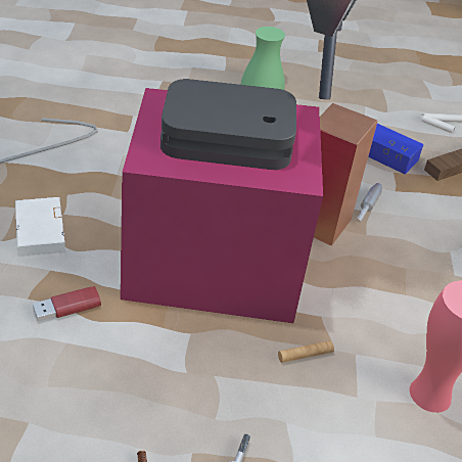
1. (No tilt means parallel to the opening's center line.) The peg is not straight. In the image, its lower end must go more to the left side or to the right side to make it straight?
left

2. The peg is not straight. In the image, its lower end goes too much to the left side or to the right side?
right

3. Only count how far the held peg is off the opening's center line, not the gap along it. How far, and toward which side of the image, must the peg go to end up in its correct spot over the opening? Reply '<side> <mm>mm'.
left 29.2mm

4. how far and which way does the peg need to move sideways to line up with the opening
29.2 mm left

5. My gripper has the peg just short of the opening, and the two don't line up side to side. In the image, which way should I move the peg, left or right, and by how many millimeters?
Left, 29.2 mm

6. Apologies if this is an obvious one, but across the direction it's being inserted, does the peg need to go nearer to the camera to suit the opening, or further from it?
nearer

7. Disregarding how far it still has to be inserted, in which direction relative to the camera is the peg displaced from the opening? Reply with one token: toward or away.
away

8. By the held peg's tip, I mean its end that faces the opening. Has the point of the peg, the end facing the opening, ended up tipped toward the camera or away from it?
Toward the camera

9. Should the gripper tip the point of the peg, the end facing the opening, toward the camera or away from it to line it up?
Away from it

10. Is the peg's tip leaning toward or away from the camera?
It's leaning toward the camera.
